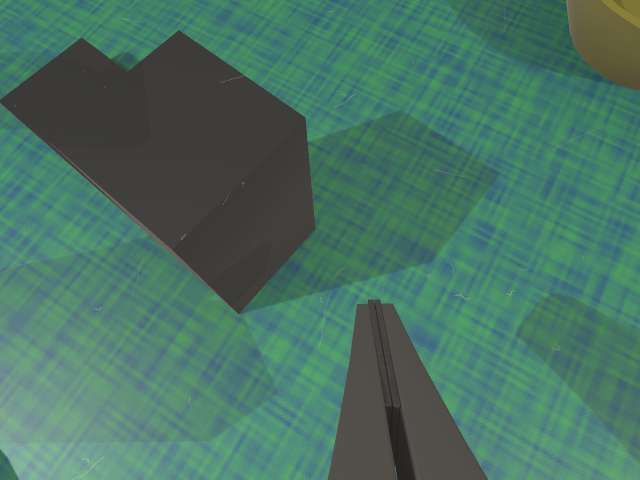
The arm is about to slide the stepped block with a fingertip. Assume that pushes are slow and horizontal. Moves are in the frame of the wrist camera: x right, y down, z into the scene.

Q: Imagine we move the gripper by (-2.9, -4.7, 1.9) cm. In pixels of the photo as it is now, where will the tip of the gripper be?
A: (256, 140)

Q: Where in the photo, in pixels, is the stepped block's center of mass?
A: (179, 173)

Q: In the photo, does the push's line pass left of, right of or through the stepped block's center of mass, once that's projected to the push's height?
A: Right of it

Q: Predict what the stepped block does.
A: It slides, and turns counterclockwise by about 10° (seen from above).

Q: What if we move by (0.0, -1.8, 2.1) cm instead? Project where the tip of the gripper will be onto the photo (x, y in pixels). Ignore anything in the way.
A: (363, 248)

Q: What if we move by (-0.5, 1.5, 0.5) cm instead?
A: (350, 386)

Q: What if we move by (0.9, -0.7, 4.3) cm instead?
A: (384, 278)

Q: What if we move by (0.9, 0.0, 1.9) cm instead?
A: (397, 313)

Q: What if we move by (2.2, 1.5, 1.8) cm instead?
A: (446, 368)
